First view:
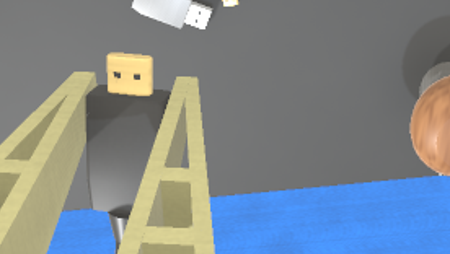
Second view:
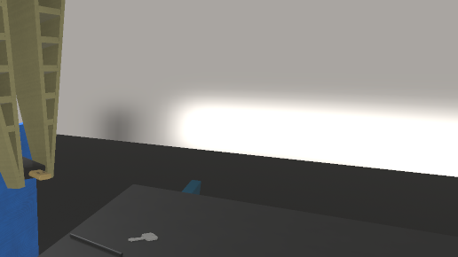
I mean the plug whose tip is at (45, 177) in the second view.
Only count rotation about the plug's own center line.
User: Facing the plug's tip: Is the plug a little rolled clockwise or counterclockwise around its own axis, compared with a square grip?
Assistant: Clockwise
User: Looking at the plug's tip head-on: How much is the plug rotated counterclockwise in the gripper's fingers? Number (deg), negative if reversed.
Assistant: -7
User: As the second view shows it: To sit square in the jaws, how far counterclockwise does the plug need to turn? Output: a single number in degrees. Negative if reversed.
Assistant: 7
